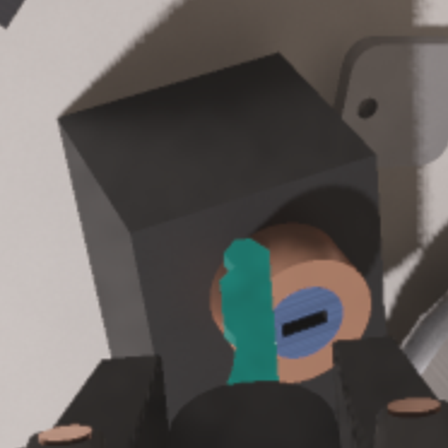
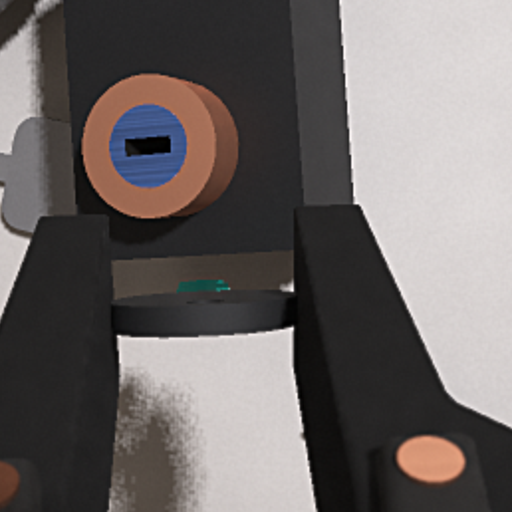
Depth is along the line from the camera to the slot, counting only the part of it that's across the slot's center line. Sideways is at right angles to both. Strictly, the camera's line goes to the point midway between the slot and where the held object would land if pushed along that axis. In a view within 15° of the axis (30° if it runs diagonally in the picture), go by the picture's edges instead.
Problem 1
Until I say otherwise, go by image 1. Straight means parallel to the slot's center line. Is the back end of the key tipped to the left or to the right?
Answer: left
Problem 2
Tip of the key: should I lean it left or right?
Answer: Left.
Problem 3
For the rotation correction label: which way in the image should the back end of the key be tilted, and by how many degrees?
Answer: Right, 19°
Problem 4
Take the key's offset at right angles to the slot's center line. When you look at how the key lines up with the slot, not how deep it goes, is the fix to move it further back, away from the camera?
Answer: Yes
